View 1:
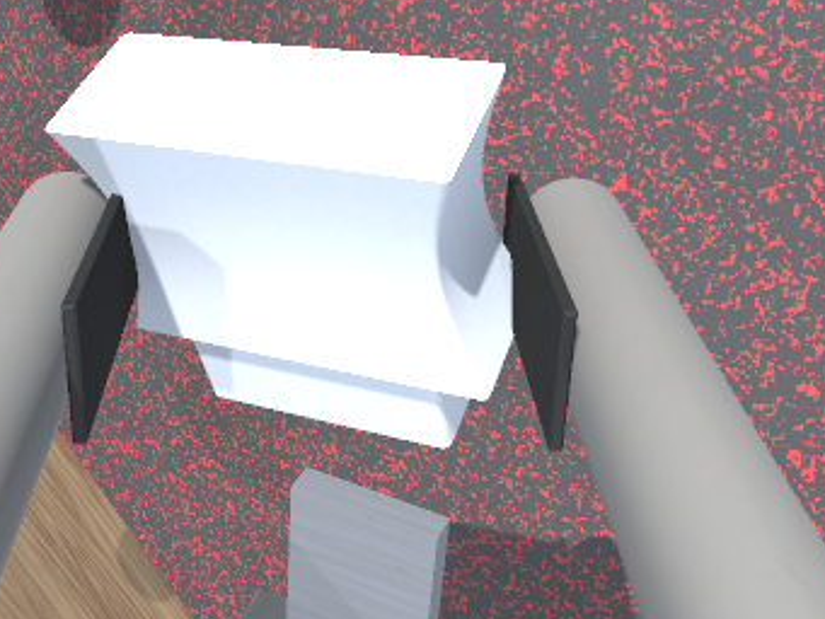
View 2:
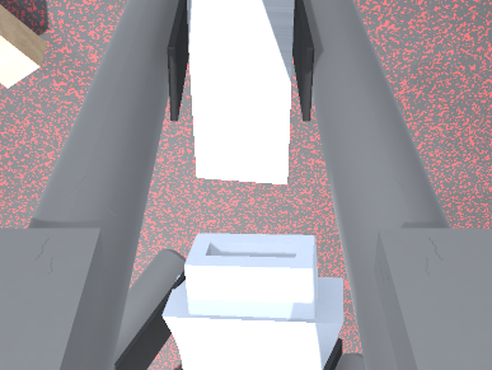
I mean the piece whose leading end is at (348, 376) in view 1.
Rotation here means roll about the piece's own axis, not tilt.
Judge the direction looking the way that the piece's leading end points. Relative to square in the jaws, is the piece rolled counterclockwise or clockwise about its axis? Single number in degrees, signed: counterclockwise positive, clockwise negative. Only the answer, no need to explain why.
-23
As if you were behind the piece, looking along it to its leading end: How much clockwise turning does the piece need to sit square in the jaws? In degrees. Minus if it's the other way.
-23
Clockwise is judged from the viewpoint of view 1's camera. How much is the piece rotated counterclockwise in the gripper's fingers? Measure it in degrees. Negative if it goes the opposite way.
-23
